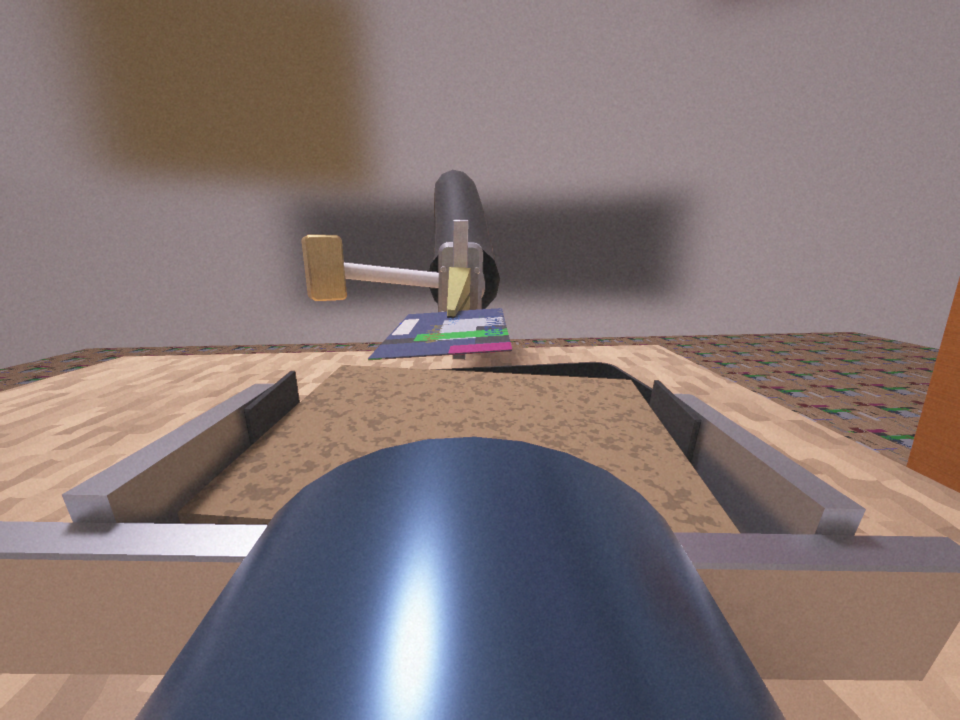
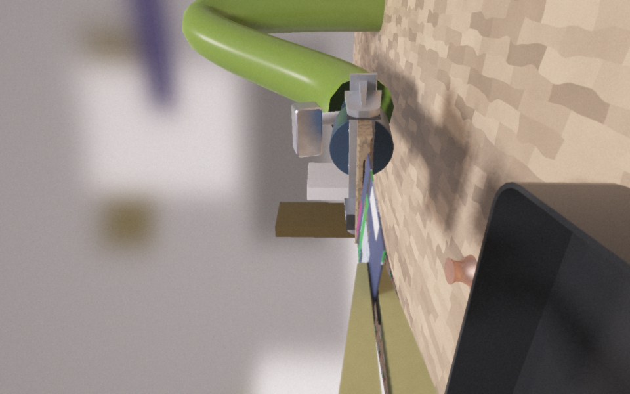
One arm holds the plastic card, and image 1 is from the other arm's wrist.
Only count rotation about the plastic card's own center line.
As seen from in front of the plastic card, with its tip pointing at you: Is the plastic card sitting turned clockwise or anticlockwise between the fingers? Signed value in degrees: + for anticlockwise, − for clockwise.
6
